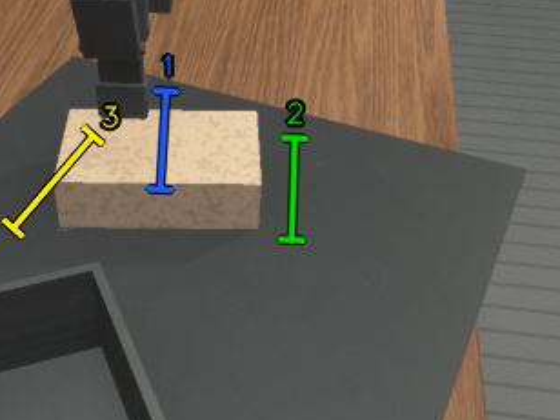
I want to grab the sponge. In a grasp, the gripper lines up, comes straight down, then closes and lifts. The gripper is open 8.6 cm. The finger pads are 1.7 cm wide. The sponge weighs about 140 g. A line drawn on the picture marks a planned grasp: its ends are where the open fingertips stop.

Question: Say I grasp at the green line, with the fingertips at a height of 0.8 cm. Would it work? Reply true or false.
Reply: false
